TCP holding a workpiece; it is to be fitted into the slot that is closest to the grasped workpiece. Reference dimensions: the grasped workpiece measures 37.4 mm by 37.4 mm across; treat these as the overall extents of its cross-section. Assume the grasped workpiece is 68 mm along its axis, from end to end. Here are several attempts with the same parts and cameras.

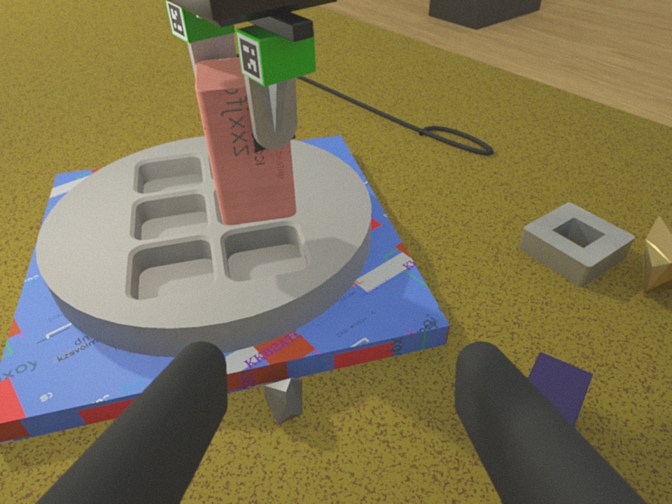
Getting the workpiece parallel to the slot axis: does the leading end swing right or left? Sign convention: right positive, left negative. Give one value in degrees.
0
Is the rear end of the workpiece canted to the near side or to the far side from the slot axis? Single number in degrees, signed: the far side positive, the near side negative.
0
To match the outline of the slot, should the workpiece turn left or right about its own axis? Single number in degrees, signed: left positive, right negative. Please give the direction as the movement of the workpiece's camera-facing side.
-3
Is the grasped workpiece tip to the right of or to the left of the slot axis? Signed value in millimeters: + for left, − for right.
0
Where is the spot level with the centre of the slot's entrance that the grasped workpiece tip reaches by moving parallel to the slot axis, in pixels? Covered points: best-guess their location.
[262, 239]

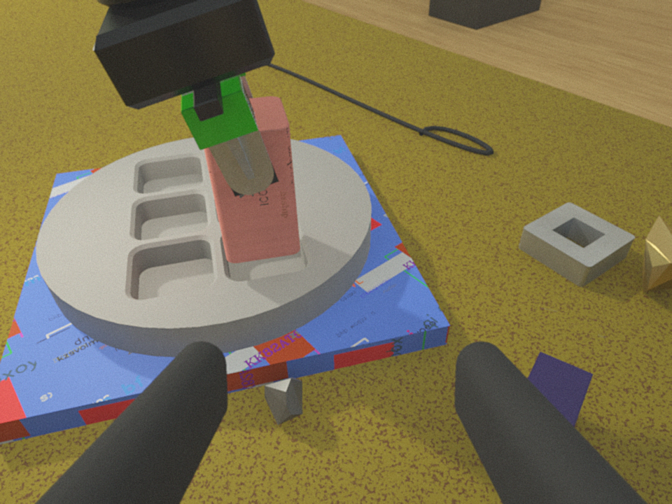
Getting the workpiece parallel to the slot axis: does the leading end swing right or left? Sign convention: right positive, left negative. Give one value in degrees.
0
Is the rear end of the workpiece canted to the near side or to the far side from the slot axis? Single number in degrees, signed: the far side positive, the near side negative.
1
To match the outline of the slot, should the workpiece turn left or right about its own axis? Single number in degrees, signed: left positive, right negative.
-2
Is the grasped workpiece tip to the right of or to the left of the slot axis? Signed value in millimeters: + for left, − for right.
1
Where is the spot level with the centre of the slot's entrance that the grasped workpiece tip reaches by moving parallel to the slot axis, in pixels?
[263, 251]

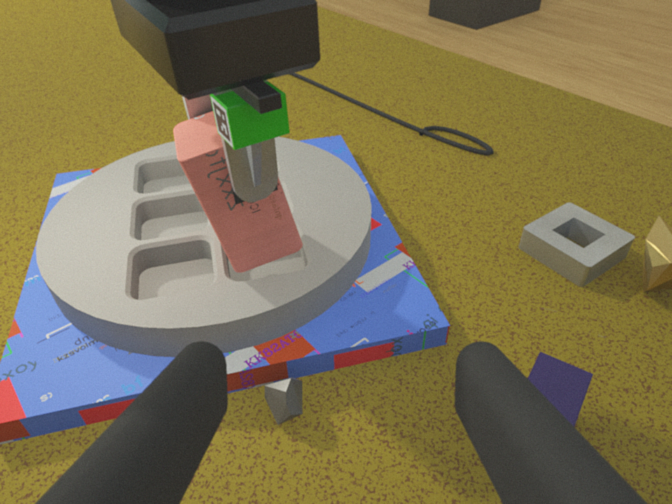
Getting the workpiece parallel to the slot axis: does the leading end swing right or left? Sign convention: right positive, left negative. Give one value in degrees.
-12
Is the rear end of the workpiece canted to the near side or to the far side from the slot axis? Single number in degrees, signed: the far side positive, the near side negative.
-1
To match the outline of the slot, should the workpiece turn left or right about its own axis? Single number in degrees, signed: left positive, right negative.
2
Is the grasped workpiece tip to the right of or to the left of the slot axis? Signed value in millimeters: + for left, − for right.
0
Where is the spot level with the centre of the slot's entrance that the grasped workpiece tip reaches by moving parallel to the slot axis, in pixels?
[264, 250]

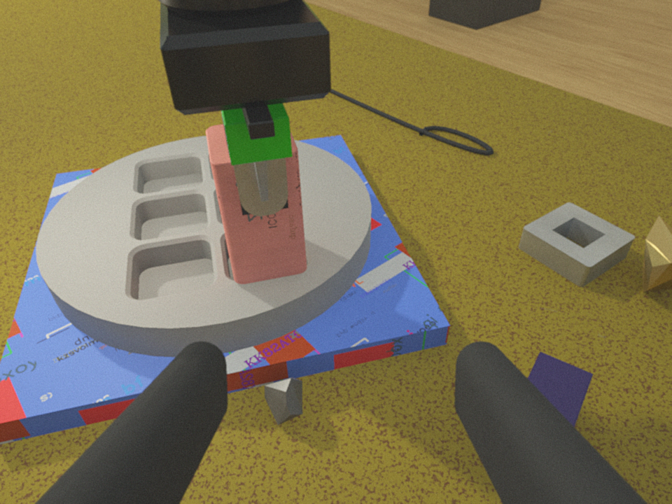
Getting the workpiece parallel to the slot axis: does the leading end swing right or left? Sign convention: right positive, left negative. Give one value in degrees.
0
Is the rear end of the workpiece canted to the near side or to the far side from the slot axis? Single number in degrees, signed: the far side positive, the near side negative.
0
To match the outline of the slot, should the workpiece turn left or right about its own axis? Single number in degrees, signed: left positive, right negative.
0
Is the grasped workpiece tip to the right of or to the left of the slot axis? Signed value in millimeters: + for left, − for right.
-1
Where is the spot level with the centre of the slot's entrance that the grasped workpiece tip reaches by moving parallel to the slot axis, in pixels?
[267, 258]

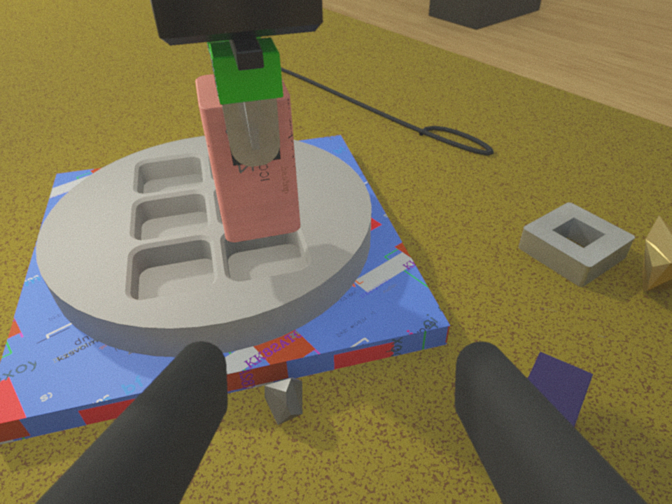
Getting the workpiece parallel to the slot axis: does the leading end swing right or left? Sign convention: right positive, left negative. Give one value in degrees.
0
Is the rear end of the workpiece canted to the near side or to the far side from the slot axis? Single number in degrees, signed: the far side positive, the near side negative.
0
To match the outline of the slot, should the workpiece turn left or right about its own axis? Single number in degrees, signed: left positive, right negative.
0
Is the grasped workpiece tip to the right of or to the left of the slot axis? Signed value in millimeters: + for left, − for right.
0
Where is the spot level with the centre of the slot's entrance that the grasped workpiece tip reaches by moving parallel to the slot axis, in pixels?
[264, 248]

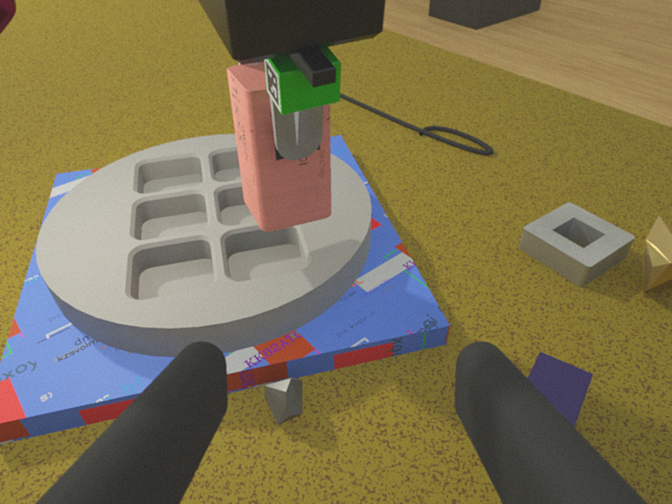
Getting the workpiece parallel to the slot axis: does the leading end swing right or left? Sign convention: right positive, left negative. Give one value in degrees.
1
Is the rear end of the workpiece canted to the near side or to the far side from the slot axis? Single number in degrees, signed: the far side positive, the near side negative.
3
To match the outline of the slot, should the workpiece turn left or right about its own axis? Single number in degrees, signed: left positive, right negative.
9
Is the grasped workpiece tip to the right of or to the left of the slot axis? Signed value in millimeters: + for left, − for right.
-14
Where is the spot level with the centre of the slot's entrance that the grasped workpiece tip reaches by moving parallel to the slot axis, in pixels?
[290, 244]
